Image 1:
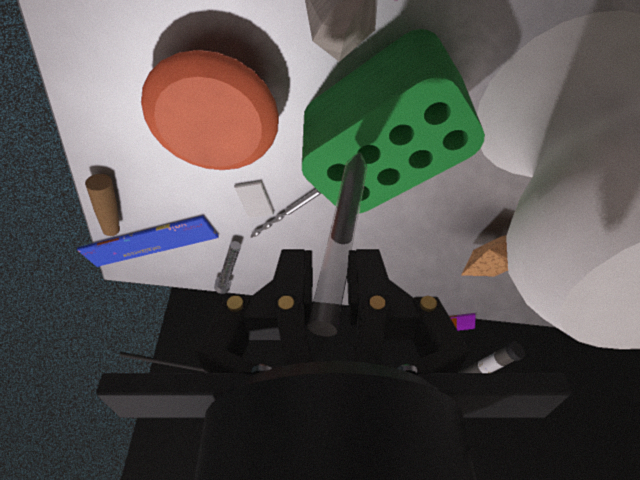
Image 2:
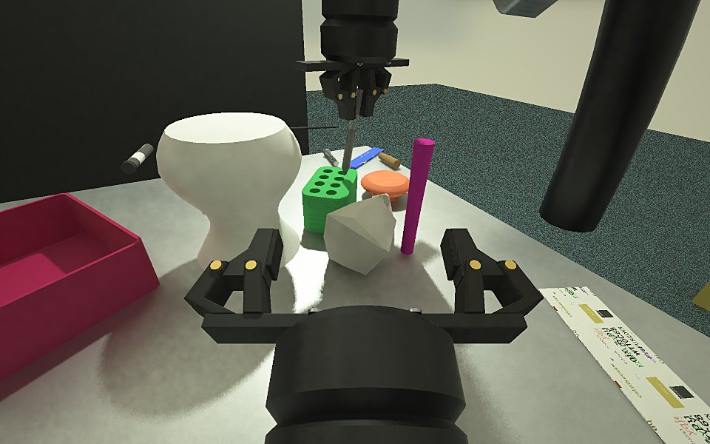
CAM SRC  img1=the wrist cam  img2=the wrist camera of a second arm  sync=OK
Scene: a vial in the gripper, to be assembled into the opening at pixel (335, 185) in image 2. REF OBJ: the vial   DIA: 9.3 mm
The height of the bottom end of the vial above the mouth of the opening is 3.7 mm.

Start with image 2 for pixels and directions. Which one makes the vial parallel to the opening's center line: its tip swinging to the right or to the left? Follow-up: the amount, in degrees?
8.2° right

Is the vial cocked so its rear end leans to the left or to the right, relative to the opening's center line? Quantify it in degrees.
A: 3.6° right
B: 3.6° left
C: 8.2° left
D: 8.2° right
D

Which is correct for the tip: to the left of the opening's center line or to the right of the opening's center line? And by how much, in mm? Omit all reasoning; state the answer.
9 mm right

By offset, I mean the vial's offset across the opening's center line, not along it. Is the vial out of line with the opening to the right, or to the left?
right

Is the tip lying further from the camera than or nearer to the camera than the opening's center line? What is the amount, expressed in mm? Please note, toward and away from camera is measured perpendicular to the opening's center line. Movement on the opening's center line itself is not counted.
17 mm further

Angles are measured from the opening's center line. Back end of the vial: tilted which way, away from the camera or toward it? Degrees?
Away from the camera, 7.1°

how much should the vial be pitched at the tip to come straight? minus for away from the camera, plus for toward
-7.1°
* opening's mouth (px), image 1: (401, 135)
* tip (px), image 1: (358, 154)
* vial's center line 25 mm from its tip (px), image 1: (350, 193)
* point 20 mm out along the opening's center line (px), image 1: (407, 165)
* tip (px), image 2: (344, 175)
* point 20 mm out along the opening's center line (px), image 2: (335, 167)
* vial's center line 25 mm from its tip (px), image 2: (348, 152)
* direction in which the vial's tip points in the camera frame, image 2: [-0.17, 0.89, 0.42]
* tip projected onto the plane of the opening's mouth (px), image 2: (344, 178)
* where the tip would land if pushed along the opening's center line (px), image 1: (358, 149)

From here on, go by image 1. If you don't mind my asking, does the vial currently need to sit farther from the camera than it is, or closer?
closer

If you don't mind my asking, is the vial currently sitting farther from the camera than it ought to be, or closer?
farther

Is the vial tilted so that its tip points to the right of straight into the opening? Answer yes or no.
yes

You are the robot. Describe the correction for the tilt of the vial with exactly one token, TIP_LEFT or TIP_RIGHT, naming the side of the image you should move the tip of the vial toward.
TIP_LEFT
